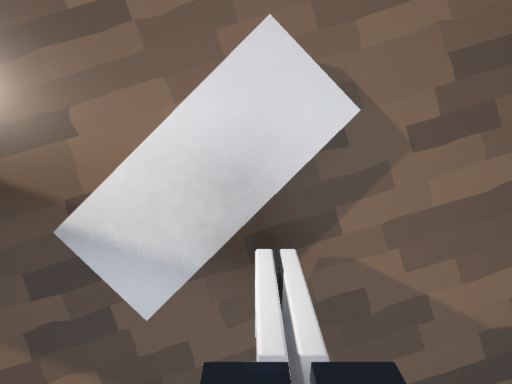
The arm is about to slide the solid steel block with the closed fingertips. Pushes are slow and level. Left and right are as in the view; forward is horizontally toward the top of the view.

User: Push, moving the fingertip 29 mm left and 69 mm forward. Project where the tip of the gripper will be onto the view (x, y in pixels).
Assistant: [200, 98]

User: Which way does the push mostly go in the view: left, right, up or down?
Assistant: up

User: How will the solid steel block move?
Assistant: It slides, and turns counterclockwise by about 40° (seen from above).

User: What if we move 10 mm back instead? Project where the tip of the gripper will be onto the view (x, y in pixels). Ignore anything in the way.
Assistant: [274, 296]
